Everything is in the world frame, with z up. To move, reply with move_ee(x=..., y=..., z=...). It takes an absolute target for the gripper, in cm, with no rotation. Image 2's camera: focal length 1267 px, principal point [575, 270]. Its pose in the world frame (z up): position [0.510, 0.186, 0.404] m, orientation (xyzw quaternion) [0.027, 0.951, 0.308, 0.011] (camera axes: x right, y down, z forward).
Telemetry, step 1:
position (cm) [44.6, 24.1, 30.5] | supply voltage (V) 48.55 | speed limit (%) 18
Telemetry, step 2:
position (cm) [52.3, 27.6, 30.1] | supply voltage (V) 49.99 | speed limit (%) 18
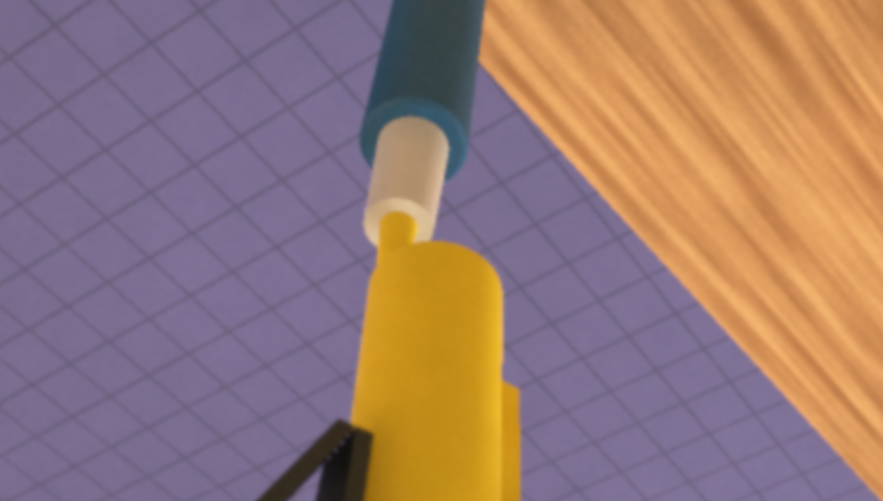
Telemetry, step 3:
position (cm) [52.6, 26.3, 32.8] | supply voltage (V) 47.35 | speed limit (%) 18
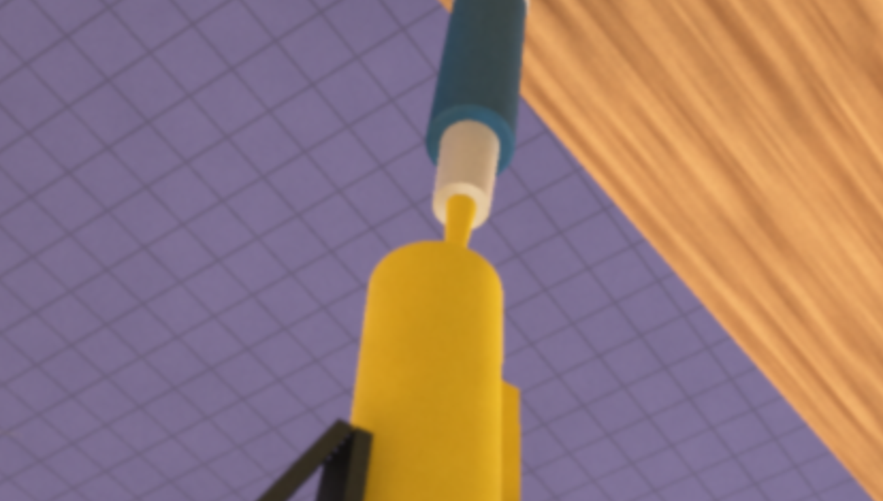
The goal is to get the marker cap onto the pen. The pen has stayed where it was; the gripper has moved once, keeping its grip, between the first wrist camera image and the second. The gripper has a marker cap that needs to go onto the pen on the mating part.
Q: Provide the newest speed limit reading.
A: 18%
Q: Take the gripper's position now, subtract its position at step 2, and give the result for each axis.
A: [0.3, -1.3, 2.7]
